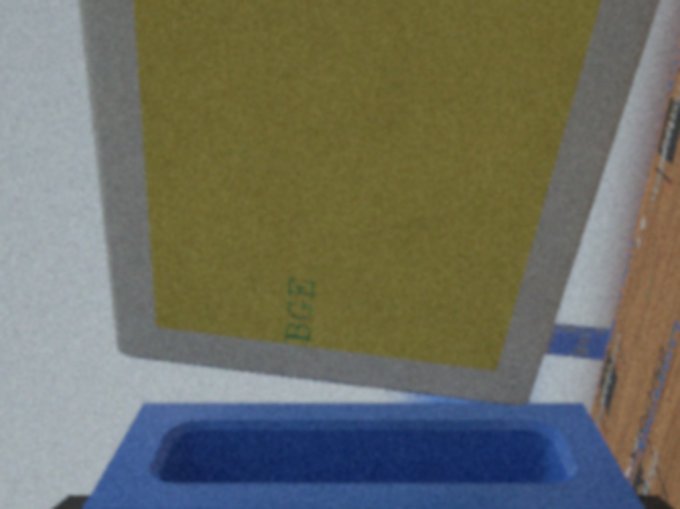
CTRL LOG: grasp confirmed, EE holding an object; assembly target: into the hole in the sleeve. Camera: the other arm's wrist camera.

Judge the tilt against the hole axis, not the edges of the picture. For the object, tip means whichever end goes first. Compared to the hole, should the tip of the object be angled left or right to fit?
Right.
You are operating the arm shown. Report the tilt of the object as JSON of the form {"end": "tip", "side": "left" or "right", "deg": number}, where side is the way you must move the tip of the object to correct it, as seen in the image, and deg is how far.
{"end": "tip", "side": "right", "deg": 7}
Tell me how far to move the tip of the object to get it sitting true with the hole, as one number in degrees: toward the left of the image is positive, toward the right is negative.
-7°
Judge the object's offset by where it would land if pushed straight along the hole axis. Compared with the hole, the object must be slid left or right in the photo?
Right
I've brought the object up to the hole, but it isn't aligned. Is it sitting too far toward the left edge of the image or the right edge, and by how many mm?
The left edge, 4.4 mm
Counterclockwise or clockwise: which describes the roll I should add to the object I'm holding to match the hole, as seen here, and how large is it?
Counterclockwise, 2°.
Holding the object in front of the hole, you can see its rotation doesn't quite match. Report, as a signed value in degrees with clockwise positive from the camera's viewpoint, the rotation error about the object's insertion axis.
+2 degrees
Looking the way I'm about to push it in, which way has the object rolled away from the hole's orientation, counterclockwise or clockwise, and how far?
Clockwise, 2°.
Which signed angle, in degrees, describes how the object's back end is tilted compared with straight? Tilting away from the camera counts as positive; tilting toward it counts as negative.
-6°
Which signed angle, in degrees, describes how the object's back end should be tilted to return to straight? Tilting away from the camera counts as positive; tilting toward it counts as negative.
+6°
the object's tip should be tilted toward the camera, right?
yes
